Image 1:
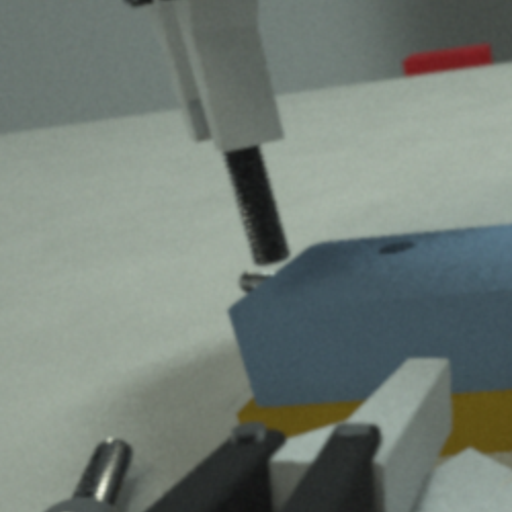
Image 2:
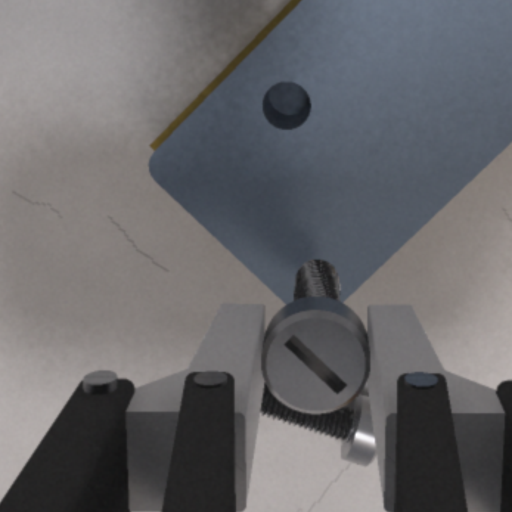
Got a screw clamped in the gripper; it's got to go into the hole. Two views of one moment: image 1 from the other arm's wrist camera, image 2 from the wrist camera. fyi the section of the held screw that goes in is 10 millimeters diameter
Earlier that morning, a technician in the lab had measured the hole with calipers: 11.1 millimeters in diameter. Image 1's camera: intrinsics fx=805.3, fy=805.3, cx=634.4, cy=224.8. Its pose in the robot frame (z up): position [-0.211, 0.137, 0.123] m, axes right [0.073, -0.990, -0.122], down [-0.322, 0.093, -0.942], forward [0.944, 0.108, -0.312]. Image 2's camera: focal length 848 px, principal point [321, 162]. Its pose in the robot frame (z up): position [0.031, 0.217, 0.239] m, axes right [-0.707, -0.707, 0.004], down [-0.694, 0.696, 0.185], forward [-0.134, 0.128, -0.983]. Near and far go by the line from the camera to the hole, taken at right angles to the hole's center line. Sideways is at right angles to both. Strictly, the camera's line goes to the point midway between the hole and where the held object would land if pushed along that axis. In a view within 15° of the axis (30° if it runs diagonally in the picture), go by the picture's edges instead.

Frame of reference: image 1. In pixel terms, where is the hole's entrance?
[396, 247]
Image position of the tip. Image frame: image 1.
[272, 259]
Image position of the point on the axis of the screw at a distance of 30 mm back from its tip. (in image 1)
[242, 154]
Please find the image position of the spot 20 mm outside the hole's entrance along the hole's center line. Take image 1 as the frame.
[382, 186]
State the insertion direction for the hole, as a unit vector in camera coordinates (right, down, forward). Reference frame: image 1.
[0.12, 0.94, 0.31]
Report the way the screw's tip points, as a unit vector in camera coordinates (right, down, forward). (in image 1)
[0.13, 0.94, 0.31]
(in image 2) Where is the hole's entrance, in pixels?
[286, 105]
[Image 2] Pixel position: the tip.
[317, 279]
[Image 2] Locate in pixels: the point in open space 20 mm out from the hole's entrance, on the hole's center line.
[283, 117]
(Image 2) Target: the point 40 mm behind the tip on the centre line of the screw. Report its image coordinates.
[316, 351]
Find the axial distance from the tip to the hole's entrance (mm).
10.3 mm
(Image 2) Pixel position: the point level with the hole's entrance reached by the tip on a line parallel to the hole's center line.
[317, 265]
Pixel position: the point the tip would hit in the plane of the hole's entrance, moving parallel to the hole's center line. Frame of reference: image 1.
[282, 294]
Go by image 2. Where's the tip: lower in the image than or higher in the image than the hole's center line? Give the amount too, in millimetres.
lower, 37.7 mm
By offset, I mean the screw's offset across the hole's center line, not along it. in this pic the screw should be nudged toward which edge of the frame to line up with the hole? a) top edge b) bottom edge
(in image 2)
a
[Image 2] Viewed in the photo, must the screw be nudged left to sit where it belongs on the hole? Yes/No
Yes
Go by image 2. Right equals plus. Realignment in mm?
-6.9 mm
